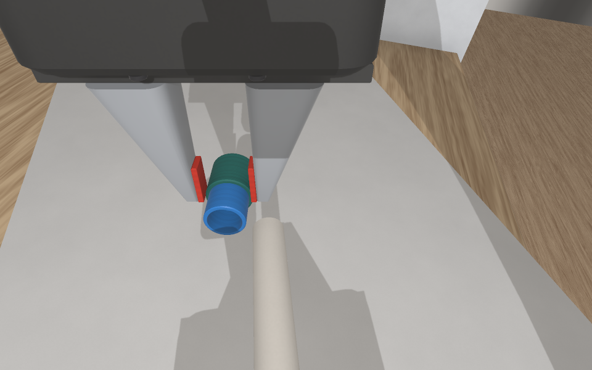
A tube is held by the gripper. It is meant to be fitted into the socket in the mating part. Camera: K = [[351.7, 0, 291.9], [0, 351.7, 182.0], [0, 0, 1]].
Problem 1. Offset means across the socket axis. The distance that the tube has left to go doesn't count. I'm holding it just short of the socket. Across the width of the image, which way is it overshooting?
To the right.

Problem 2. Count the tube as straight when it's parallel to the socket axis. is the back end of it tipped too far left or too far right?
right

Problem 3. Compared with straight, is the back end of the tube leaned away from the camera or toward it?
Toward the camera
